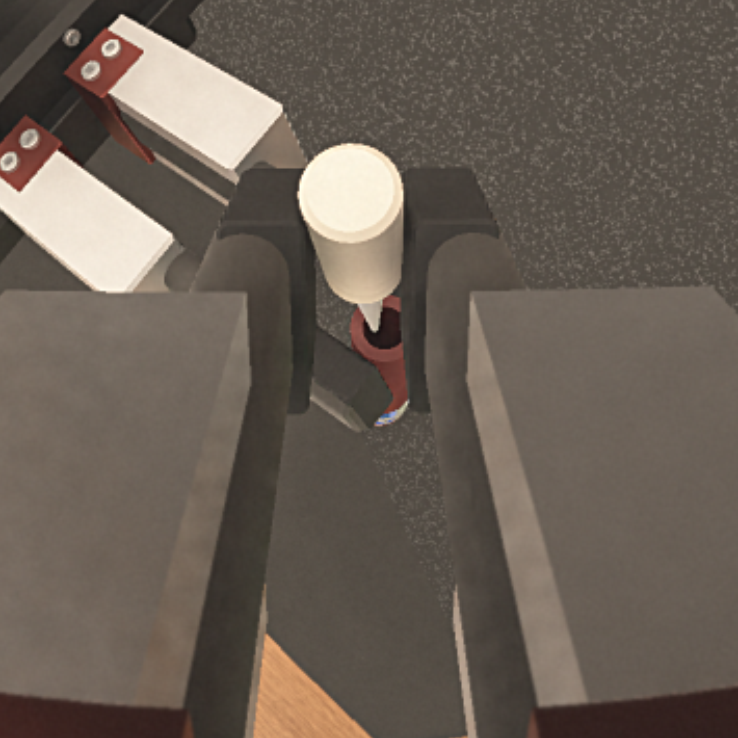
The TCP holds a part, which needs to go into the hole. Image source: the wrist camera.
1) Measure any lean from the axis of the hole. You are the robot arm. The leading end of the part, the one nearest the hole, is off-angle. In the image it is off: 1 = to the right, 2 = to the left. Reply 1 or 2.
1
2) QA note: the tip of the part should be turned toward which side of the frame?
Left
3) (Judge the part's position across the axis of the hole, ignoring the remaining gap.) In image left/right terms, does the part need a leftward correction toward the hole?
No
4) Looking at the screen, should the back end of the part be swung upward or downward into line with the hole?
upward
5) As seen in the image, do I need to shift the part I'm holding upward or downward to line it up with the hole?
upward
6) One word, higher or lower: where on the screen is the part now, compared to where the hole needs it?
lower
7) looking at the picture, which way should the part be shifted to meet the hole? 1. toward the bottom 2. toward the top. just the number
2
